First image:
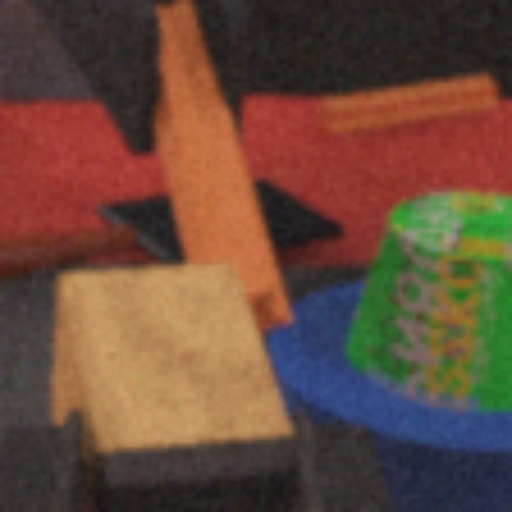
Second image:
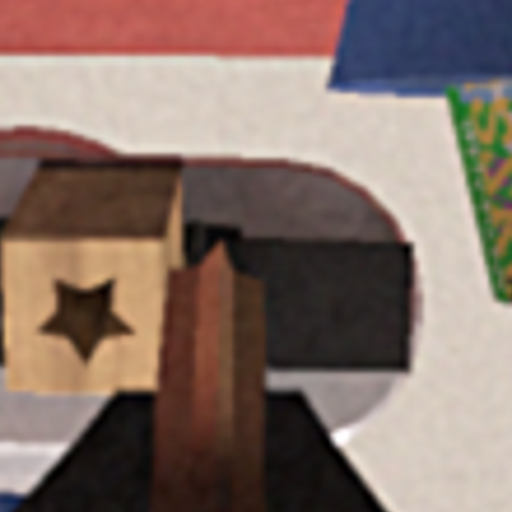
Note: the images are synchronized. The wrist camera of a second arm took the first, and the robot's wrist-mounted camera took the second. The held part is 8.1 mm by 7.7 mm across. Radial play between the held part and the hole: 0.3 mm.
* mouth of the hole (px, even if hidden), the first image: [139, 333]
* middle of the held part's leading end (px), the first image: [249, 319]
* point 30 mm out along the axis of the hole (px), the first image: [84, 130]
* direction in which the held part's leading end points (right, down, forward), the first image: [0.16, 0.66, -0.73]
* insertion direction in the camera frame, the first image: [0.20, 0.66, -0.73]
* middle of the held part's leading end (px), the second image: [212, 288]
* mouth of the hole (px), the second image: [84, 317]
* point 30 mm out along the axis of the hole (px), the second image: [35, 469]
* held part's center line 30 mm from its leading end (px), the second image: [208, 448]
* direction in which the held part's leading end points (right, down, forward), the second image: [0.00, -0.31, 0.95]
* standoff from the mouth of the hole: 7.1 mm
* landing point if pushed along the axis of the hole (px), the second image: [217, 259]
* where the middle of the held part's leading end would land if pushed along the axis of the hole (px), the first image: [266, 372]
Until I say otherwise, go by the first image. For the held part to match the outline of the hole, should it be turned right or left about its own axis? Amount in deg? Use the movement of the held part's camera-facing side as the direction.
left, 27 deg
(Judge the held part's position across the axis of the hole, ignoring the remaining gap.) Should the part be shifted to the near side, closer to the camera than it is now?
Yes
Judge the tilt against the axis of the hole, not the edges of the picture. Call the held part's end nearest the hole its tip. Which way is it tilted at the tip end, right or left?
left
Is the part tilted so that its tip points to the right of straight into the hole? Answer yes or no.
no
